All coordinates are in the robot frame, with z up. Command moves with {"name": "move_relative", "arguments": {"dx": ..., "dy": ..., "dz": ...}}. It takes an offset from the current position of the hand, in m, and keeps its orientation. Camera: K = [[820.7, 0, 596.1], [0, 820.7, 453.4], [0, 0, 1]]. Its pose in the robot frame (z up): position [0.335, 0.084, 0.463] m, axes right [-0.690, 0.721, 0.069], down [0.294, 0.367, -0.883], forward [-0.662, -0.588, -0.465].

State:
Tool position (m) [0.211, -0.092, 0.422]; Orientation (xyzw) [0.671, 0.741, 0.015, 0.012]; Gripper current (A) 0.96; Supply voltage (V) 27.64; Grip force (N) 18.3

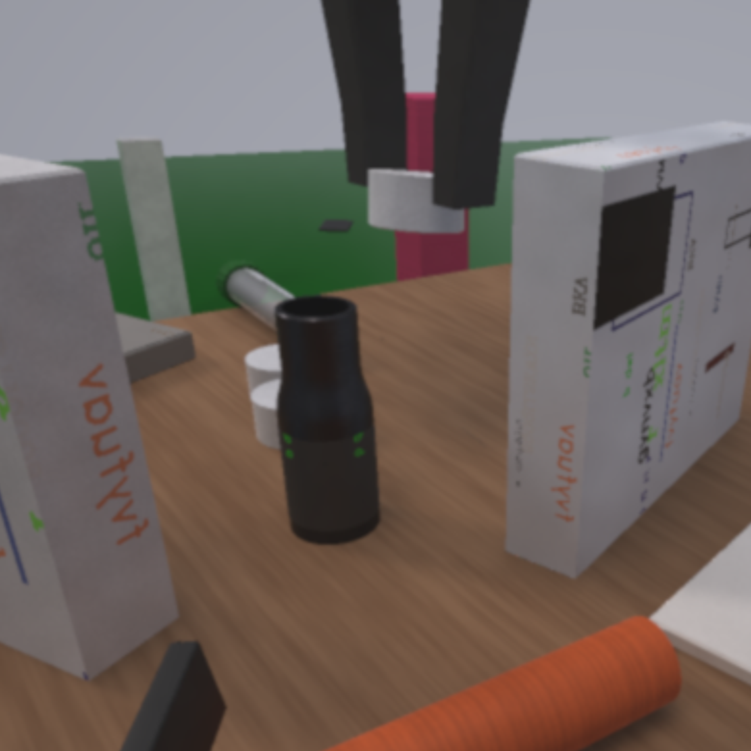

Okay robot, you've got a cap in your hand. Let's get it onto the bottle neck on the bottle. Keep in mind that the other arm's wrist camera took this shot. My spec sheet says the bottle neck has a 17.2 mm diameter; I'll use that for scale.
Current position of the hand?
[0.211, -0.092, 0.422]

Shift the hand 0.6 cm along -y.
{"name": "move_relative", "arguments": {"dx": 0.000, "dy": -0.006, "dz": 0.000}}
